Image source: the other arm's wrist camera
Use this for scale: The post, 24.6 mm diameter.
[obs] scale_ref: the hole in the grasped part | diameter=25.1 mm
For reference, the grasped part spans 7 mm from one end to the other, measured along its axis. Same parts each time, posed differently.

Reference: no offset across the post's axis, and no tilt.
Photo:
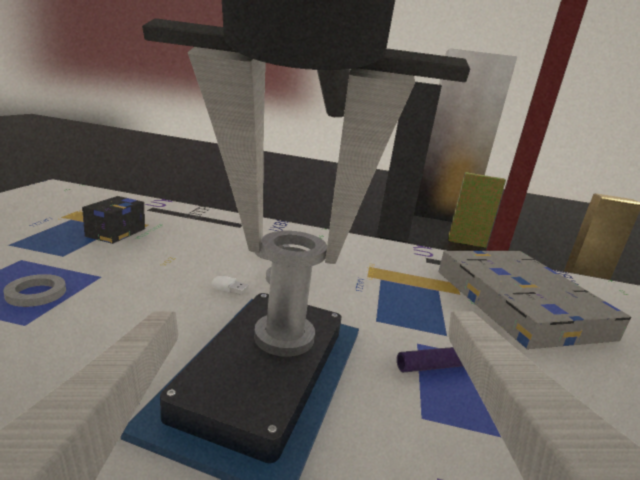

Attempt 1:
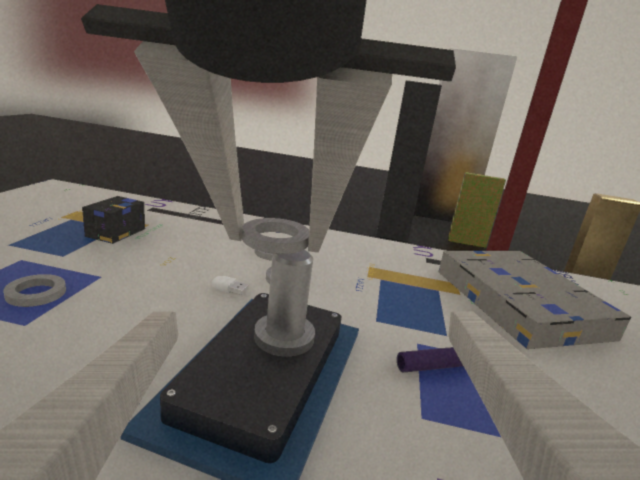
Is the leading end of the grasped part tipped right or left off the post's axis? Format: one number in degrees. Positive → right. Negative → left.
0
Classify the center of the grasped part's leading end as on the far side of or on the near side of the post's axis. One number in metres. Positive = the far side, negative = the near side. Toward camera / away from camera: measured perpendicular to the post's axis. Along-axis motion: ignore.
-0.0033
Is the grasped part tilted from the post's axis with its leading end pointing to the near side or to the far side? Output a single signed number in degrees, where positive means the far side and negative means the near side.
0

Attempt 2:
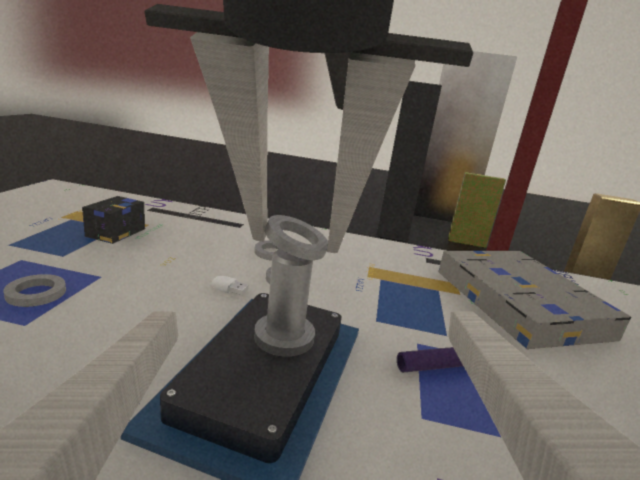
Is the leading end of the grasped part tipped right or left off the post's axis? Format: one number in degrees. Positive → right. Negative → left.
-17
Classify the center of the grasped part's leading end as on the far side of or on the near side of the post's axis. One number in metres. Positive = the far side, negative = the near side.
0.0025
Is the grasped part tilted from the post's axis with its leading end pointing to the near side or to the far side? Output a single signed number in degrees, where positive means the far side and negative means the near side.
2

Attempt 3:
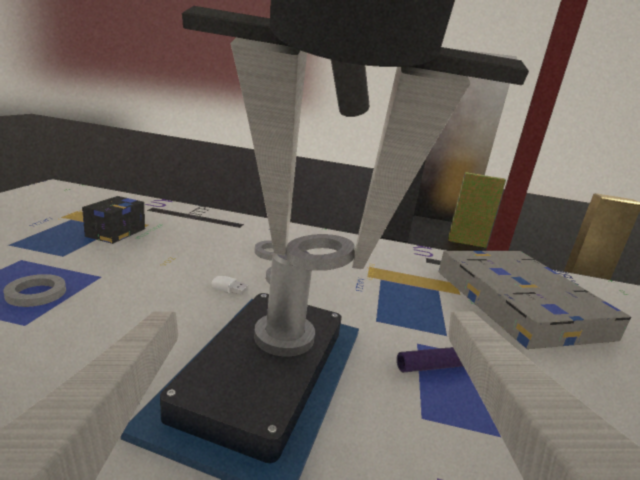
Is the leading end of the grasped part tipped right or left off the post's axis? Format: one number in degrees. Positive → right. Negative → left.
9
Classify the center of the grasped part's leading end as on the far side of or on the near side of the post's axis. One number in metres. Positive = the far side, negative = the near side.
-0.0087
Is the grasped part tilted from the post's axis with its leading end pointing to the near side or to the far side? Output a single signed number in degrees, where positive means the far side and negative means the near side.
-1

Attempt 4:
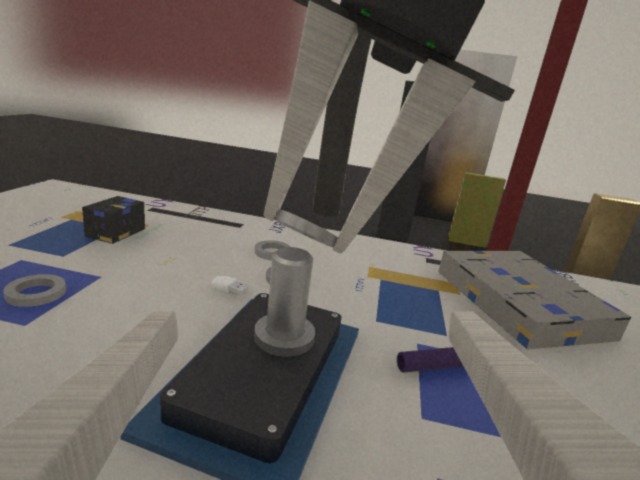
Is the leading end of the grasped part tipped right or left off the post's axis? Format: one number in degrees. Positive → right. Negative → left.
-19
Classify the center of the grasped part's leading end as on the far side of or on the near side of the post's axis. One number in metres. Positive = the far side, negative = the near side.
0.0050
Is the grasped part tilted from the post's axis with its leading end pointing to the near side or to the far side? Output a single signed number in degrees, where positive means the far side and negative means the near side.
-23

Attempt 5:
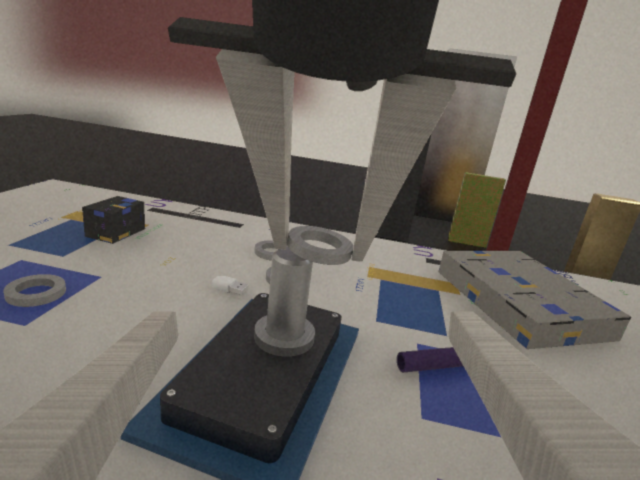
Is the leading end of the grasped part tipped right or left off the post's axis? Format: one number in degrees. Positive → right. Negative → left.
-6
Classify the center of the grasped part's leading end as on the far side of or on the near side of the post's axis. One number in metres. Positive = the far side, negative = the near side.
-0.0008
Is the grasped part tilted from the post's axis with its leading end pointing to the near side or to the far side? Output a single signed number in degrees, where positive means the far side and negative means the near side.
1

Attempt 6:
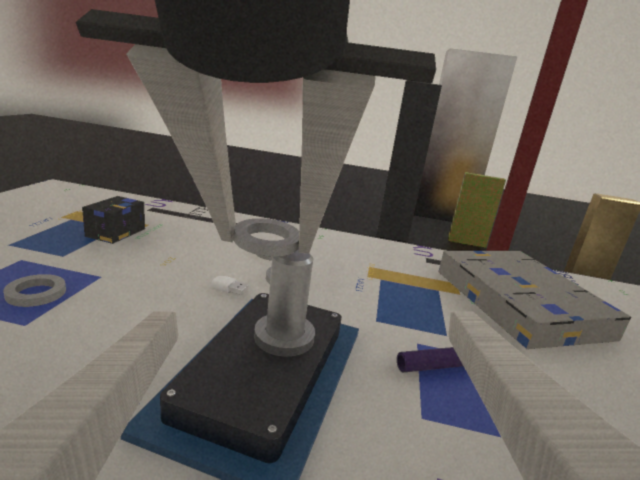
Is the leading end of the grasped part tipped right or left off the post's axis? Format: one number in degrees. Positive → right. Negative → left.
-2
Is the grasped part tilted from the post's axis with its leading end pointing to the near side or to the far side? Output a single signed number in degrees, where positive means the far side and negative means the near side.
2
